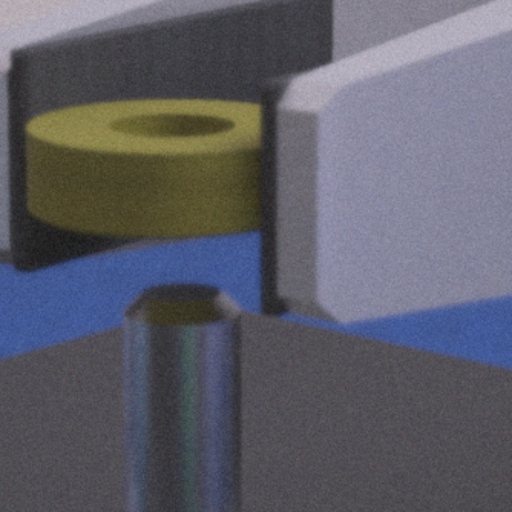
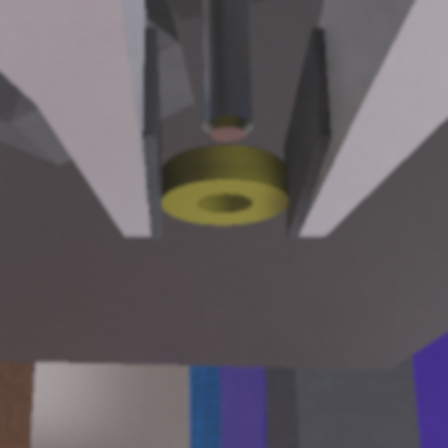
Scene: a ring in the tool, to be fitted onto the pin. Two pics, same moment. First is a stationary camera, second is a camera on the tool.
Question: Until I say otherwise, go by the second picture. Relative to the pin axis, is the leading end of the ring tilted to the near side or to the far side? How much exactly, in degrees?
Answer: 0°
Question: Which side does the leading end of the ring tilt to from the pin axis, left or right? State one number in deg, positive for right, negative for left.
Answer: 0
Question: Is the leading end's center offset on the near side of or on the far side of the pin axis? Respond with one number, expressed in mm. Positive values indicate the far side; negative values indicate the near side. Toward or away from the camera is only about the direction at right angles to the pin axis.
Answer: 0.2
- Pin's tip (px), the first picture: (182, 292)
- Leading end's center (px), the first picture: (172, 207)
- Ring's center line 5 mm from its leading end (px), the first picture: (172, 141)
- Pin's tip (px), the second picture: (227, 134)
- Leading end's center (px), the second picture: (224, 169)
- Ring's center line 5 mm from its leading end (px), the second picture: (224, 196)
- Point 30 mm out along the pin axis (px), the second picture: (230, 304)
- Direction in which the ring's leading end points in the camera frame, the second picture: [0.00, -0.93, 0.38]
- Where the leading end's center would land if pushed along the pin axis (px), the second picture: (223, 135)
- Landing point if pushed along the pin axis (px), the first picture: (172, 291)
